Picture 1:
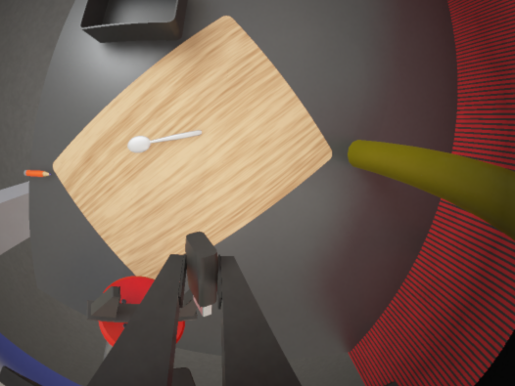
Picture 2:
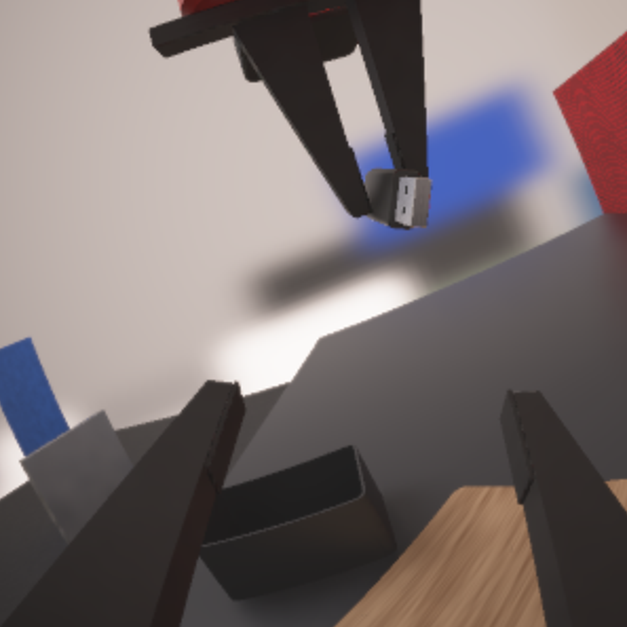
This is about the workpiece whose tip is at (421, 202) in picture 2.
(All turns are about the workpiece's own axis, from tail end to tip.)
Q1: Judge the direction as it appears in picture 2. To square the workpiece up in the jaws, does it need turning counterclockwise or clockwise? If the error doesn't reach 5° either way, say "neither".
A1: counterclockwise
